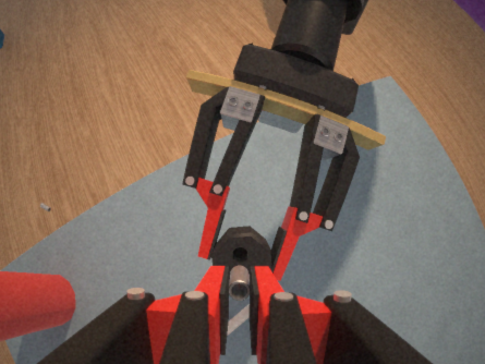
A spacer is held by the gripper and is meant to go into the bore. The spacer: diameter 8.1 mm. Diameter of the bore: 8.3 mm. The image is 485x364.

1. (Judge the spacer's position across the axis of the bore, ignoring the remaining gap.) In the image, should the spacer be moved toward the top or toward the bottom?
Top
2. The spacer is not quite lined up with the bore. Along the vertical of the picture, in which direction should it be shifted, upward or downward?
Upward
